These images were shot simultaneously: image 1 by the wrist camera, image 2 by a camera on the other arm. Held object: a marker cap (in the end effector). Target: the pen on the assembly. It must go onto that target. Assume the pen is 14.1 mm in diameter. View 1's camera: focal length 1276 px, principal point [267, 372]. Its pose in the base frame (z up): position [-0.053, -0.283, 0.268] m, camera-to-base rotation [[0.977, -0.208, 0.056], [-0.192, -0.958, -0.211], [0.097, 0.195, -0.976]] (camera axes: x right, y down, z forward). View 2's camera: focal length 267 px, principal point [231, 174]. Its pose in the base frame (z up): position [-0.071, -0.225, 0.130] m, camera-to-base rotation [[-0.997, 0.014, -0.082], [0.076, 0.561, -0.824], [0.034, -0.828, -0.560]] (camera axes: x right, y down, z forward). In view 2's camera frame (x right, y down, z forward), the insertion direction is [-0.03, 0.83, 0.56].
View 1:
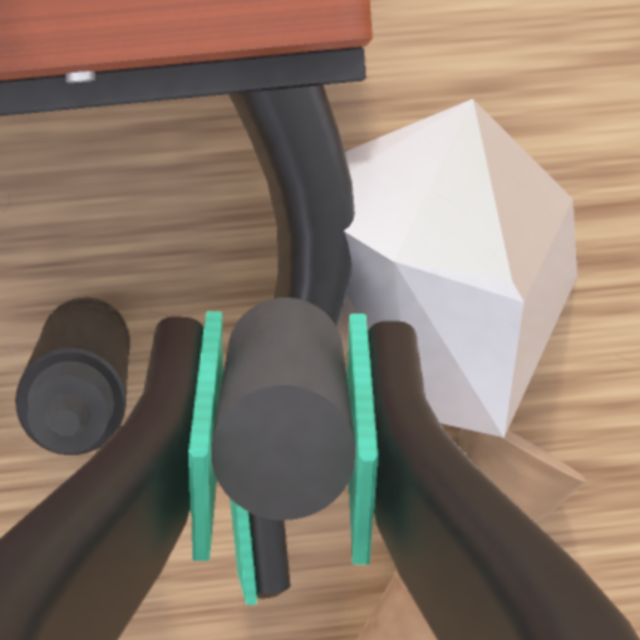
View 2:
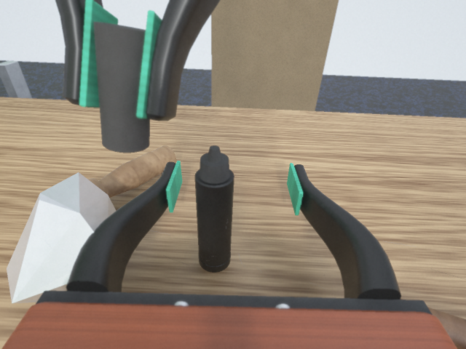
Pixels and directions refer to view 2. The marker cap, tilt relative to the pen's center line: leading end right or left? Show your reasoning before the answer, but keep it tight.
Leading end at [126, 143]
30 mm back along its center line: [124, 63]
If it were straight, that would be at [109, 63]
The difference has a component of 13.9 px right
At about 3.13 px/mm, that's 13.9 / 3.13 = 4.4 mm
Its rear end leans asin(4.4 / 30) = 8° that way, so its leading end points left
Final answer: left
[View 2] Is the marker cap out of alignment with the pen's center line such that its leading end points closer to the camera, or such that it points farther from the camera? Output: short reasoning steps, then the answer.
If it were straight, the marker cap would be seen about 64° from end-on
It's seen about 67° from end-on
Its rear end leans 67 - 64 = 3° farther from the camera, so its leading end points closer to the camera
Final answer: closer
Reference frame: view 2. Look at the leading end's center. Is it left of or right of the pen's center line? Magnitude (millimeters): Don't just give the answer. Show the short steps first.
Leading end at [126, 143], pen at [214, 147]
Gap along the axis ≈ 4.4 mm
Pushed straight on, it lands at [128, 153]
Its miss has a component of 86.1 px left
Scale that way ≈ 2.44 px/mm
Offset = 86.1 / 2.44 = 35.3 mm
Final answer: left, 35.3 mm
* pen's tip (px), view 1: [65, 423]
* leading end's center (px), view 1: [285, 353]
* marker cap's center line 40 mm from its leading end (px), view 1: [283, 450]
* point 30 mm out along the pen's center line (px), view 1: [52, 476]
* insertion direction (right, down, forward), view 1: [-0.10, -0.19, 0.98]
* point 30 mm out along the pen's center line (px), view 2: [214, 75]
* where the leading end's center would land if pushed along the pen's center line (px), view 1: [282, 348]
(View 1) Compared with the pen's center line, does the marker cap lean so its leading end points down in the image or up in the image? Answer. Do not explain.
up
